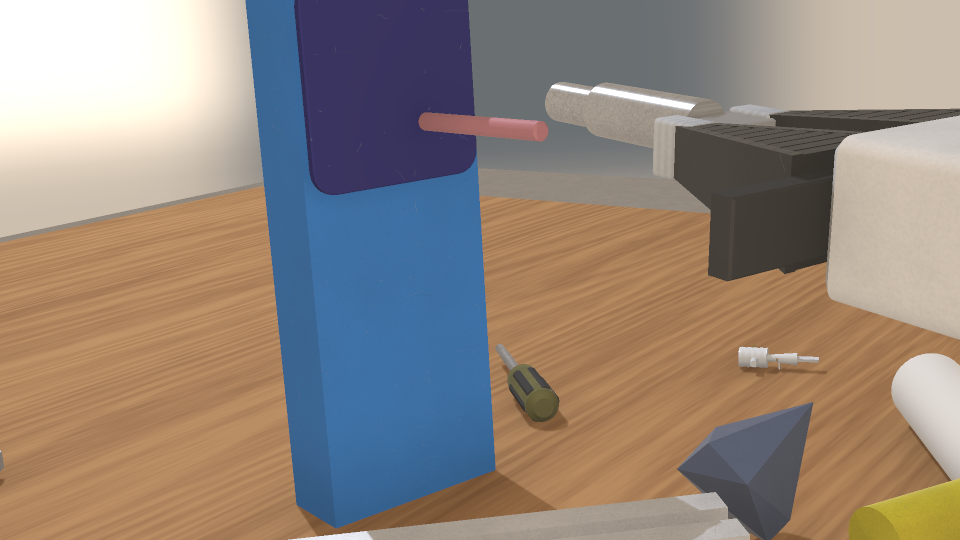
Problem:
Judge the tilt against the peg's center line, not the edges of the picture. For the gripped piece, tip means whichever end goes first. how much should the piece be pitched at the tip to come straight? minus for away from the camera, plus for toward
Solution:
+3°
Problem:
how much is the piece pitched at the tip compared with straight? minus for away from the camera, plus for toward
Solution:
-3°
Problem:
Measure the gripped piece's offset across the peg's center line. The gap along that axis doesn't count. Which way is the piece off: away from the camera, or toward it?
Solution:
toward
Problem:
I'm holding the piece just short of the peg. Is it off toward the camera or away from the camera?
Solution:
It's off toward the camera.
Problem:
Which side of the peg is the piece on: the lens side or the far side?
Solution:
the lens side
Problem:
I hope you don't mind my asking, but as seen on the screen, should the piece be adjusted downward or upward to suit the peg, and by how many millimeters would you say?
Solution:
Downward, 9 mm
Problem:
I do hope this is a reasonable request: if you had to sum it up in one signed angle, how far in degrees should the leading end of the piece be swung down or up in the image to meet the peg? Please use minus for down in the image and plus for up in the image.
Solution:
-5°
